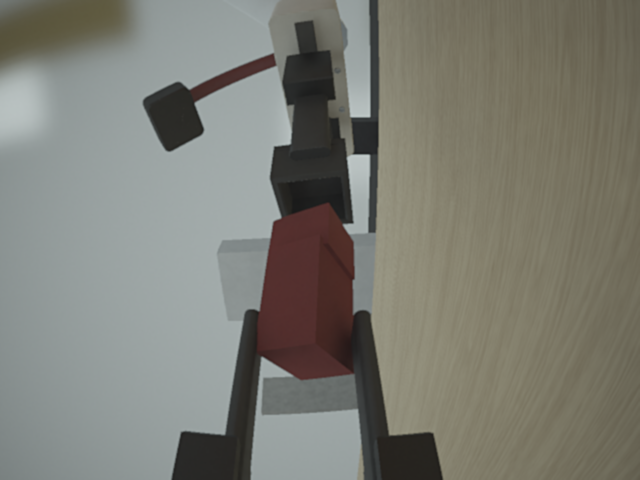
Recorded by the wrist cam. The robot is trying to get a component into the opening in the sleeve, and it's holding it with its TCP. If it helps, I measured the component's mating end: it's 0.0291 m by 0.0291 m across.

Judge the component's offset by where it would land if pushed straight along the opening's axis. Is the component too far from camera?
Yes
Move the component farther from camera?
No
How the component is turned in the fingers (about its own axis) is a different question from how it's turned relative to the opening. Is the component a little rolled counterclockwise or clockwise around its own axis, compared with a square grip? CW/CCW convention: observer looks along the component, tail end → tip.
counterclockwise
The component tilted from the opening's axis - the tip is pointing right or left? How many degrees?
3° right
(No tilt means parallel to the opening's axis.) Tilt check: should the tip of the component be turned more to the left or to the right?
left
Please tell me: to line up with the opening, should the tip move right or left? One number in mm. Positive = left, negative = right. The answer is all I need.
0
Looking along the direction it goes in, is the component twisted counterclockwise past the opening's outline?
Yes.
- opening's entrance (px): (314, 202)
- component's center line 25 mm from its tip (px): (312, 272)
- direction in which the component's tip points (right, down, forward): [0.03, -0.77, 0.63]
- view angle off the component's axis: 49°
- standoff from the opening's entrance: 16 mm
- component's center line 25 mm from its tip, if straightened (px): (314, 272)
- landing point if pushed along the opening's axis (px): (314, 206)
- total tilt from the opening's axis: 3°
